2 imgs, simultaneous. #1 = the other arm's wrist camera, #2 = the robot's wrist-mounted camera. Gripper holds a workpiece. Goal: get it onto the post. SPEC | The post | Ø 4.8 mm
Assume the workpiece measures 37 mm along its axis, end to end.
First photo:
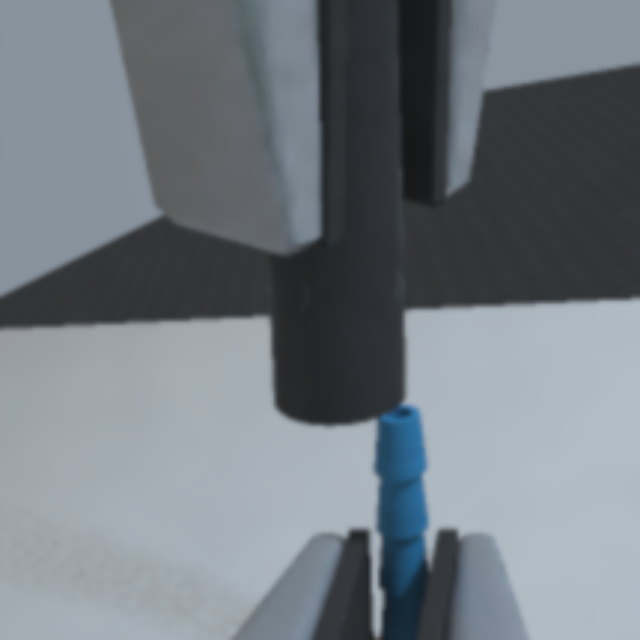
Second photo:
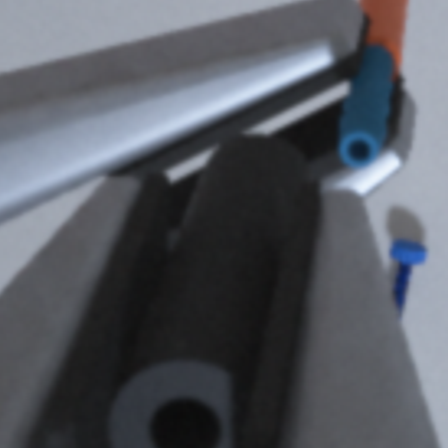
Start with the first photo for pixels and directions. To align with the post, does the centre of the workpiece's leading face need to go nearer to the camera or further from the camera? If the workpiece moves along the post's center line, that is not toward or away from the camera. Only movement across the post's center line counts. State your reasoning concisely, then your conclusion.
The first photo: leading end at (341, 399), post at (399, 413)
The second photo: leading end at (257, 184), post at (359, 150)
Let g be the gap along the axis, d the offset away from the first photo's camera, and s the offset to the right in the first photo
s ≈ -4.8 mm
In the first photo it looks 1.3 mm out along the axis: 0.91 g + 0.41 d + 0.01 s = 1.3
In the second photo it looks 4.4 mm out along the axis: 0.43 g - 0.66 d + 0.62 s = 4.4
Solving: g = 5.0 mm, d = -7.9 mm
So: further
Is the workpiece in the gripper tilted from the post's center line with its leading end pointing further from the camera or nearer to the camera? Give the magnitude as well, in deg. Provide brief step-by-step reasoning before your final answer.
Leading end at (341, 399)
10 mm back along its center line: (336, 281)
If it were straight, that would be at (336, 281)
The difference has a component of 0.0 px further from the camera
At about 4.04 px/mm, that's 0.0 / 4.04 = 0.0 mm
Its back end leans asin(0.0 / 10) = 0° that way
So: 0°
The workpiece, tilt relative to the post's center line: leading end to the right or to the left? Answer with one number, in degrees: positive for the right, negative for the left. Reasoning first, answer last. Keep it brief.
Leading end at (341, 399)
10 mm back along its center line: (336, 281)
If it were straight, that would be at (336, 281)
The difference has a component of 0.3 px to the right
At about 12.75 px/mm, that's 0.3 / 12.75 = 0.0 mm
Its back end leans asin(0.0 / 10) = 0° that way
So: 0
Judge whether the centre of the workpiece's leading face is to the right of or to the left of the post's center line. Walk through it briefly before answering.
Leading end at (341, 399), post at (399, 413)
Gap along the axis ≈ 5.0 mm
Pushed straight on, it lands at (343, 457)
Its miss has a component of 57.2 px to the left
Scale that way ≈ 11.94 px/mm
Offset = 57.2 / 11.94 = 4.8 mm
So: left
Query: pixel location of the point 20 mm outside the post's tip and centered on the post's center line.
(392, 193)
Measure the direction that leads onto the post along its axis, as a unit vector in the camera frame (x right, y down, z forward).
[0.01, 0.98, 0.19]
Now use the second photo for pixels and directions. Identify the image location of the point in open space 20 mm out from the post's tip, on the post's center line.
(342, 254)
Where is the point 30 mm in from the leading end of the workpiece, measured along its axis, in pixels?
(203, 371)
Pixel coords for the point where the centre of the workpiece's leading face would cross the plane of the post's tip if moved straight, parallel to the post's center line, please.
(264, 160)
